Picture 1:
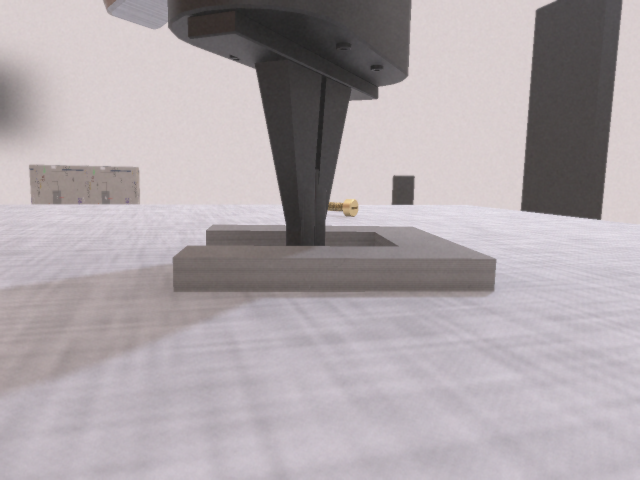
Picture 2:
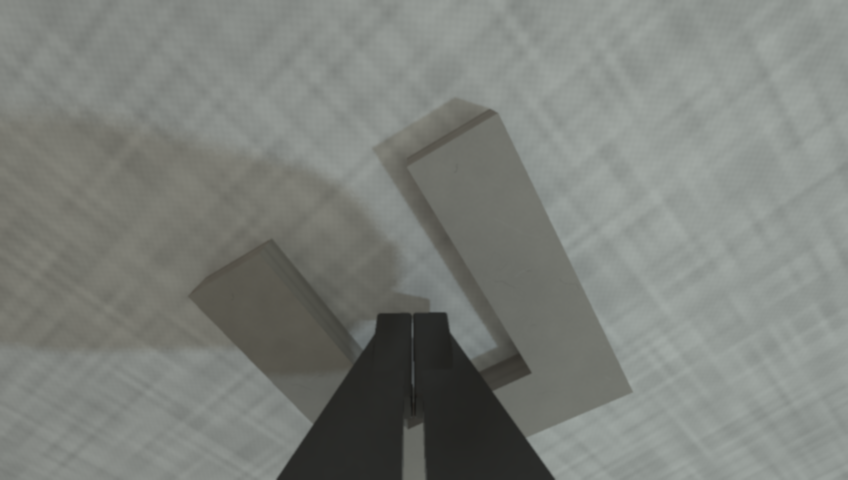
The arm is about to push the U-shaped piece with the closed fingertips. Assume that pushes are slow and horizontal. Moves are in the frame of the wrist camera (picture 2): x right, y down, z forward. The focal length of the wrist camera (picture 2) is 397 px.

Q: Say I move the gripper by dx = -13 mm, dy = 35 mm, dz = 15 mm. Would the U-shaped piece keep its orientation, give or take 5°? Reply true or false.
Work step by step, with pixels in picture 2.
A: The push goes from [412, 322] to [374, 416].
In picture 2, it goes mostly down.
The center of mass is at [439, 352].
The push's line passes left of the center of mass.
Pushing down, left of the center of mass, turns it counterclockwise.
Answer: false

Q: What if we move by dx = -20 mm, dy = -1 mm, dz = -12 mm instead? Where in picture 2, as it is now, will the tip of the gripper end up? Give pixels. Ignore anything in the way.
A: [337, 330]
